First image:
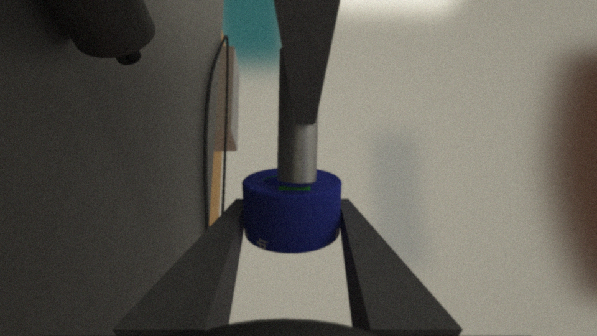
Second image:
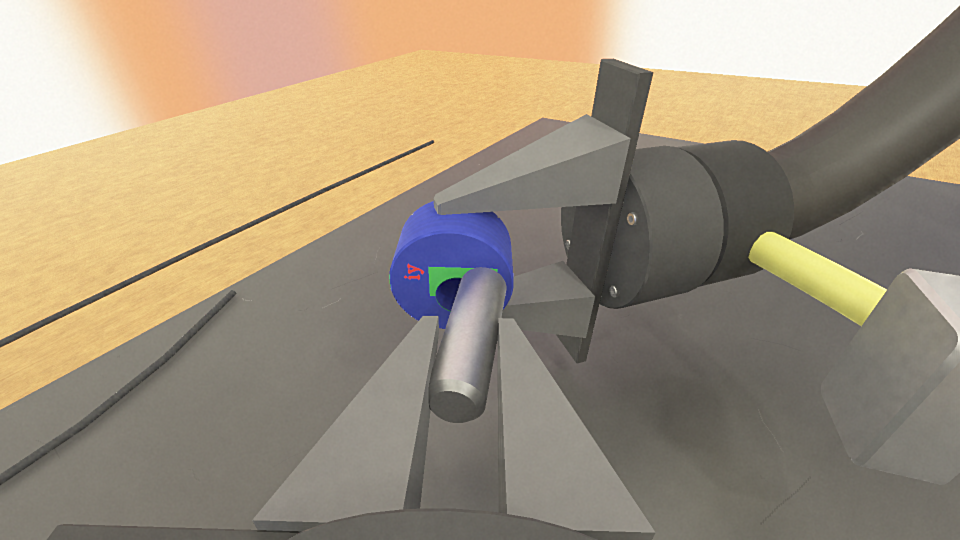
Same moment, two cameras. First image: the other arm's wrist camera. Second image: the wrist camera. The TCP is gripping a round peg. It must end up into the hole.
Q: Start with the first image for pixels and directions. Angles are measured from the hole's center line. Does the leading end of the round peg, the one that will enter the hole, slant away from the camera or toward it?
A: toward
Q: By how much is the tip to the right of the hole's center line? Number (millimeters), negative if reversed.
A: 6
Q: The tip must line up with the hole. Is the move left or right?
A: Left
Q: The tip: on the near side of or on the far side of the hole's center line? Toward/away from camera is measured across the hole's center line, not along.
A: Near side
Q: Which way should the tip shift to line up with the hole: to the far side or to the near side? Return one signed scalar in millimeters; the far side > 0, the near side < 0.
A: 9
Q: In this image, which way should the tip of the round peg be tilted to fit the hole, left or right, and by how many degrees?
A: Right, 2 degrees
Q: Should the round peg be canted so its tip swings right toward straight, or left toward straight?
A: Right
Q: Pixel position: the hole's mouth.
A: (281, 180)
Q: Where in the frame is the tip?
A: (296, 184)
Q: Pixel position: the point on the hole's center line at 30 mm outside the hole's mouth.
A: (280, 110)
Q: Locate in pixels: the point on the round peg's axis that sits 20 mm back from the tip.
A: (297, 135)
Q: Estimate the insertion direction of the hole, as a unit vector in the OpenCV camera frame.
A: [0.00, 0.97, 0.25]
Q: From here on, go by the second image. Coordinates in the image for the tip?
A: (484, 283)
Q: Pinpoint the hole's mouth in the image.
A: (458, 295)
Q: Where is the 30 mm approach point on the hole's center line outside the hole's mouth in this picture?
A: (452, 357)
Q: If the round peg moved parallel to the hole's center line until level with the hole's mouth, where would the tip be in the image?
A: (484, 281)
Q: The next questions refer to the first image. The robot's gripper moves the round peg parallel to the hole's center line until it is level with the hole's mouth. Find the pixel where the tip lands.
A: (296, 186)
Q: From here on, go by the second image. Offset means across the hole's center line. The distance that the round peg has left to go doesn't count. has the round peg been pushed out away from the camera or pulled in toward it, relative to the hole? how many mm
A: pulled in toward the camera, 7 mm
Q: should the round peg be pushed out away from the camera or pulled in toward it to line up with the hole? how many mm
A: pushed out away from the camera, 7 mm
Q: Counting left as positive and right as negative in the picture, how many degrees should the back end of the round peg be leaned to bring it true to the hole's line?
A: -8°
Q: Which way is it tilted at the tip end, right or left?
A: right
